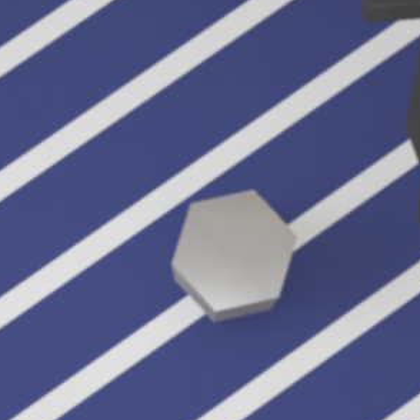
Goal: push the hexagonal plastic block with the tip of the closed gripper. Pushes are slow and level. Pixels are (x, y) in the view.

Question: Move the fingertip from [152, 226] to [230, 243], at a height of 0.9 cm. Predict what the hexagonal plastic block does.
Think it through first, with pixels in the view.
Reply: In the view, it goes mostly right.
The center of mass is at [232, 259]. Projected to the push's height, it's at [231, 264].
The push's line passes above the center of mass.
Pushing right, above the center of mass, turns it clockwise.
Answer: It slides, and turns clockwise by about 30° (seen from above).
